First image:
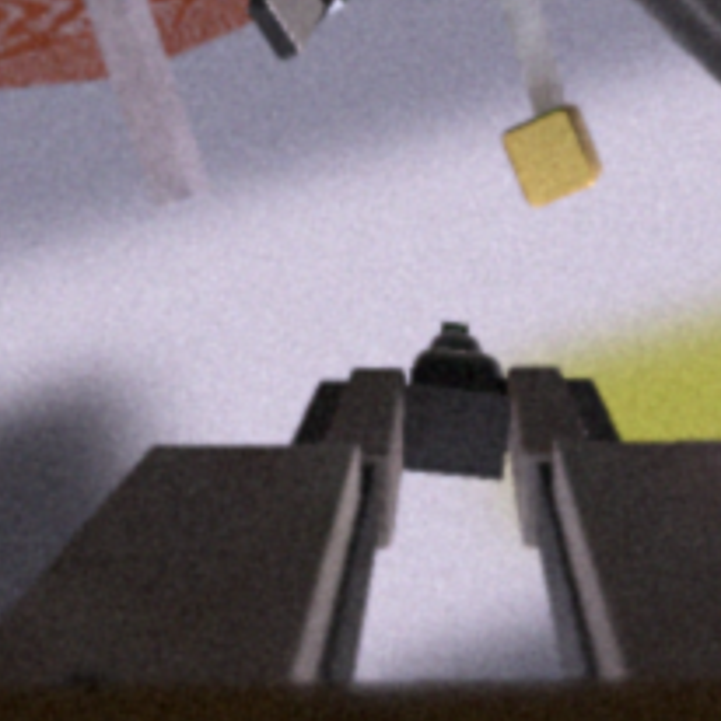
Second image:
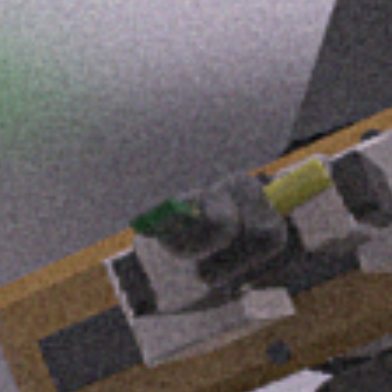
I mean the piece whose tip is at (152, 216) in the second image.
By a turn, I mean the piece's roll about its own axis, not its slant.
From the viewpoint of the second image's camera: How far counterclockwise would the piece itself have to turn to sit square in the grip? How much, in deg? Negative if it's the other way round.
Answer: -6.7
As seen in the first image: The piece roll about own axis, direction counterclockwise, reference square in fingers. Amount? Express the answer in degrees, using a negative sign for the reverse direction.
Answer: -6.7
